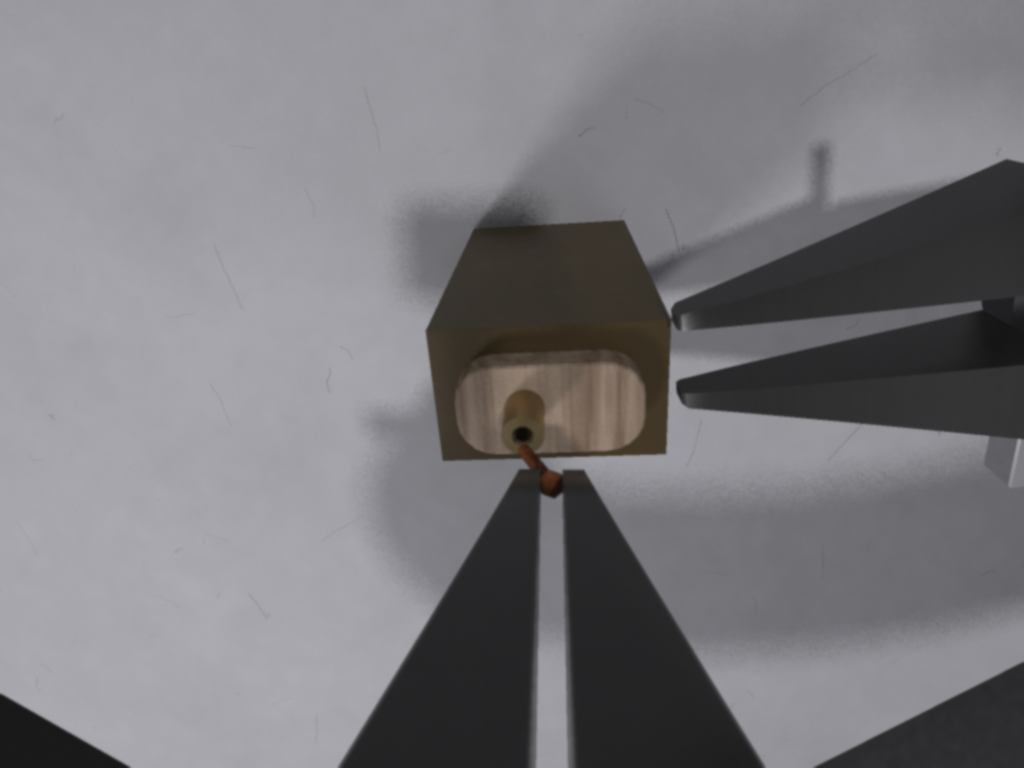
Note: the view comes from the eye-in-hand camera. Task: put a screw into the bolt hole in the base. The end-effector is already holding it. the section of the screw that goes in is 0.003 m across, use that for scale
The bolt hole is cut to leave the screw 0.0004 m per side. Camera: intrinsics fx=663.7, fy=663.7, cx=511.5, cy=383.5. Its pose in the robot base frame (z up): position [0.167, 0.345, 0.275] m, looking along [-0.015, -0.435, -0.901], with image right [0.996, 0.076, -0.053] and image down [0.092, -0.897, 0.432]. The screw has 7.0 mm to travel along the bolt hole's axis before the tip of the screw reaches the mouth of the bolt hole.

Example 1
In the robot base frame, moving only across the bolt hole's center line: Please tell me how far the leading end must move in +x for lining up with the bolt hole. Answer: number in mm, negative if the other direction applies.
-0.5
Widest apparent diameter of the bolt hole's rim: 17 px
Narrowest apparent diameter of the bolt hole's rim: 14 px
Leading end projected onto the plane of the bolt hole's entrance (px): [524, 434]
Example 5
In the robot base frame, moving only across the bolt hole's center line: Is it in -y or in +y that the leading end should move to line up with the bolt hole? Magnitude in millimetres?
0.5 mm -y
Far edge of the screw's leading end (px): [523, 456]
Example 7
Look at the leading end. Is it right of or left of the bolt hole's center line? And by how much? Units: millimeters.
0.5 mm right
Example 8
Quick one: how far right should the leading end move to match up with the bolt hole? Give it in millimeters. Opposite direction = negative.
-0.5
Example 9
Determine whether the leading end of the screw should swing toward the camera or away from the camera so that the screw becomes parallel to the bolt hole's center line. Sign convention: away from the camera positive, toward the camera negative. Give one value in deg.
-13
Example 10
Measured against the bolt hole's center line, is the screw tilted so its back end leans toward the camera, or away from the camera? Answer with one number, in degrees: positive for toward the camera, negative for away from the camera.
13
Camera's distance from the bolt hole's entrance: 15.4 cm
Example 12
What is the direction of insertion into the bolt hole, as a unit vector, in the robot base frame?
[0.00, 0.00, -1.00]
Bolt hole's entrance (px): [522, 436]
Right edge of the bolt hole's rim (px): [531, 436]
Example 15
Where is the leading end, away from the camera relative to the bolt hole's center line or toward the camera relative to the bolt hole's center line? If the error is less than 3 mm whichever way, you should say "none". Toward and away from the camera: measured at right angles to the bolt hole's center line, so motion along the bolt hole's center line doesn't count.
none
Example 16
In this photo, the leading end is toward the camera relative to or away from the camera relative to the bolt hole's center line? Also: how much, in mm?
0.5 mm toward
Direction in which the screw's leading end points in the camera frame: [-0.25, -0.23, 0.94]
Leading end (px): [523, 450]
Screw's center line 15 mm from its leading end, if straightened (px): [521, 489]
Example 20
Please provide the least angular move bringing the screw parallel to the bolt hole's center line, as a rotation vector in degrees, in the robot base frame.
[13, -17, 0]
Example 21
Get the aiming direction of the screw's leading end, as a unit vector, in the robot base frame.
[-0.29, -0.22, -0.93]
